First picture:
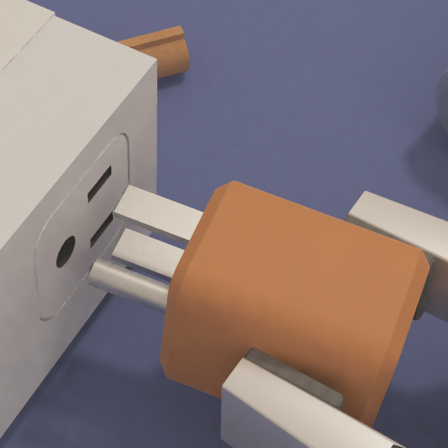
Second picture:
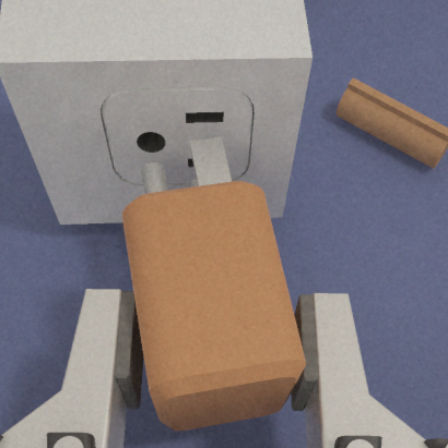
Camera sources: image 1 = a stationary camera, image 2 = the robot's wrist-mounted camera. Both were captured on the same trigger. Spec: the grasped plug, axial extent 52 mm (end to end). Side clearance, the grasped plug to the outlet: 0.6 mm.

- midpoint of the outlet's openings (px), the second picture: (180, 141)
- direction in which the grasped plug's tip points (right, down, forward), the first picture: [-0.93, -0.34, 0.17]
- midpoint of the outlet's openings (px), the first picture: (84, 227)
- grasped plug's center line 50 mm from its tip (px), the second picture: (226, 395)
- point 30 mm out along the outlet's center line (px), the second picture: (184, 268)
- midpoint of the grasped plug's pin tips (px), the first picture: (105, 244)
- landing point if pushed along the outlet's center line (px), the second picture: (180, 148)
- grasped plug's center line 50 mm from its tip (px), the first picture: (385, 351)
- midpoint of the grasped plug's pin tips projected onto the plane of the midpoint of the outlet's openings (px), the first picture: (85, 234)
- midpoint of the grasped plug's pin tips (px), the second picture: (180, 163)

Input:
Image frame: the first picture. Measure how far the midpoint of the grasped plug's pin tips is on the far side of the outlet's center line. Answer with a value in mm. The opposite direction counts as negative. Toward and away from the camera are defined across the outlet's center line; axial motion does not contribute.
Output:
1.5

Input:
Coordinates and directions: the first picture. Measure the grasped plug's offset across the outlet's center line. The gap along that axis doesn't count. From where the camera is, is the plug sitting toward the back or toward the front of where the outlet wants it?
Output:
back
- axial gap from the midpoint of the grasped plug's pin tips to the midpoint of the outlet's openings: 4.1 mm

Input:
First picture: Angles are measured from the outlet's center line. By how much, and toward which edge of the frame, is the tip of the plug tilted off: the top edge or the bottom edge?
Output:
4° toward the bottom edge

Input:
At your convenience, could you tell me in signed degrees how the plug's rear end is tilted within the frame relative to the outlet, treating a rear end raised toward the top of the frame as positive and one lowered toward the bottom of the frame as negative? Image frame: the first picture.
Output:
+4°
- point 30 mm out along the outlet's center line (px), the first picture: (240, 301)

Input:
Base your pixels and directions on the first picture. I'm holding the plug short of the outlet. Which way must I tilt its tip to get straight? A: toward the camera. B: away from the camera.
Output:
B

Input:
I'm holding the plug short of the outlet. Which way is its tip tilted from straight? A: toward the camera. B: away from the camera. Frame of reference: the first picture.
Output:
A

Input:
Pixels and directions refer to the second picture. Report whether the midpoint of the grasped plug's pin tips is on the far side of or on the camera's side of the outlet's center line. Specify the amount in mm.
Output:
far side, 1.8 mm

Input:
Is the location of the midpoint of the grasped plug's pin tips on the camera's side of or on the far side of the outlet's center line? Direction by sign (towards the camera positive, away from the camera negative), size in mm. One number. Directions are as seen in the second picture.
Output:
-1.8
